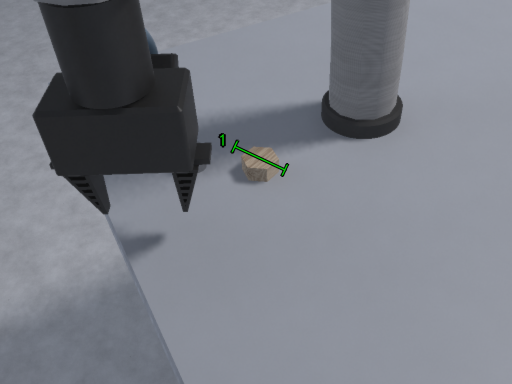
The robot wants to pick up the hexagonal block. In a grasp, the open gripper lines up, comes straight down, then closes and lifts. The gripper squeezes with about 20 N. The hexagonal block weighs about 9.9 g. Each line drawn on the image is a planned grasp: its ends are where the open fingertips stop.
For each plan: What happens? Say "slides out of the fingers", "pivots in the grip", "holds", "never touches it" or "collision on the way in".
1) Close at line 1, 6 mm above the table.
holds
